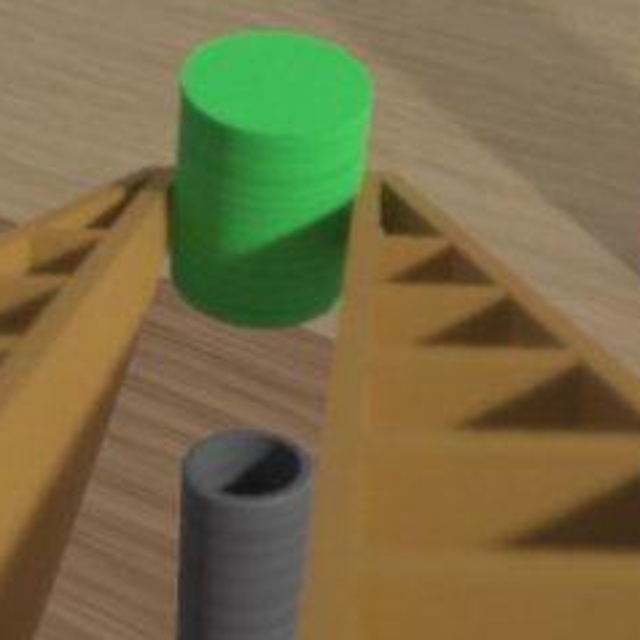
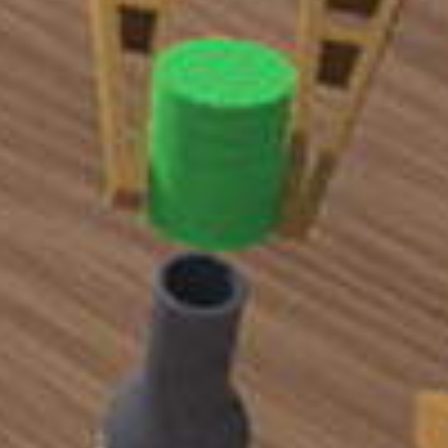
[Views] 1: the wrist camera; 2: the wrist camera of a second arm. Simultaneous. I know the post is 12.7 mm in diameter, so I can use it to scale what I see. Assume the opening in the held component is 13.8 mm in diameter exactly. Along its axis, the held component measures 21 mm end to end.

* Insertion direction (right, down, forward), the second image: [0.00, 0.75, 0.66]
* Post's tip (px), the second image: [200, 281]
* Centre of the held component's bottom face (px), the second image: [212, 216]
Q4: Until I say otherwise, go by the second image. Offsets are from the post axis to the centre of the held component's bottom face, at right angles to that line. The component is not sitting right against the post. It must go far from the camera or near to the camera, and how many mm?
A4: Far from the camera, by 5 mm.
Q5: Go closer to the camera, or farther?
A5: Farther.
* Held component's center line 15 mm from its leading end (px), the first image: [271, 141]
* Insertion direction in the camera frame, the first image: [-0.06, 0.96, 0.28]
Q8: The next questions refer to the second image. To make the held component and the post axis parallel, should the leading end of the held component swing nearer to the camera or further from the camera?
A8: Further
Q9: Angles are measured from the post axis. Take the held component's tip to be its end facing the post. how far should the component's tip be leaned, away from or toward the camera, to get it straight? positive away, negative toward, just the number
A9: +10.9°
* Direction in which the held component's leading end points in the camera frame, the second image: [0.01, 0.86, 0.50]
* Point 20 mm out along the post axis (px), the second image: [217, 176]
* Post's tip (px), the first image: [247, 464]
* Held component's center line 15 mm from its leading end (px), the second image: [220, 116]
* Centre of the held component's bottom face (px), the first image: [259, 271]
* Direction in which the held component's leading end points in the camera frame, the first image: [-0.11, 0.88, 0.45]
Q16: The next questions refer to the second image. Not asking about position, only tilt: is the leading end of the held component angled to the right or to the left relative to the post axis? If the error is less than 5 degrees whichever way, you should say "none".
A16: none
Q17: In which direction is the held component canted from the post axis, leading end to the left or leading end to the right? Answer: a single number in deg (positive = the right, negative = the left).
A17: +3.3
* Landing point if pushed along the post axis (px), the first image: [251, 434]
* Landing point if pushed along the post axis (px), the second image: [197, 308]
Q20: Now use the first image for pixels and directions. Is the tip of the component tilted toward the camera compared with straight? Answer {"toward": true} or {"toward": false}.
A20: {"toward": false}
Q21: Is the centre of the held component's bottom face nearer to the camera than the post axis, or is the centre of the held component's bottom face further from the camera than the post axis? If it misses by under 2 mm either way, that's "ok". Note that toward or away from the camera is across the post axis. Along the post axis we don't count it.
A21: Further
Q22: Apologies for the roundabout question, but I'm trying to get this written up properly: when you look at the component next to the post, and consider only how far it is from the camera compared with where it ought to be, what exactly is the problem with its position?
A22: It's too far from the camera
